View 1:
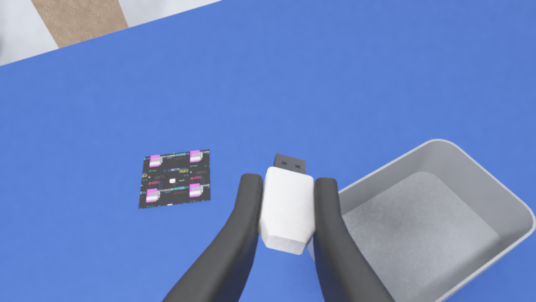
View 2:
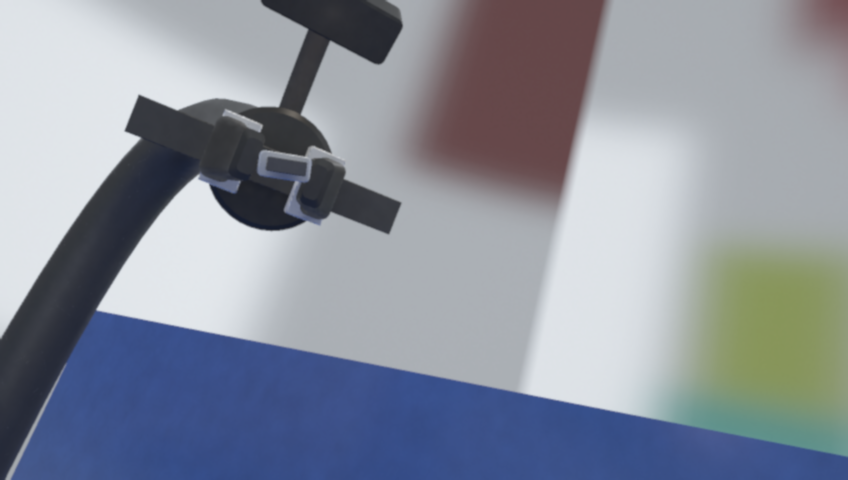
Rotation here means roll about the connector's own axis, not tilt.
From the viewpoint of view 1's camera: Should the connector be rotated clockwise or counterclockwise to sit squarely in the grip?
counterclockwise
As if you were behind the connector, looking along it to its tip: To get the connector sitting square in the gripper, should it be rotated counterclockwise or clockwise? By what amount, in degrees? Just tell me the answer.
13 deg counterclockwise
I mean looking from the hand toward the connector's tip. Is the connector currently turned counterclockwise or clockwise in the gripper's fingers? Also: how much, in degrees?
13 deg clockwise
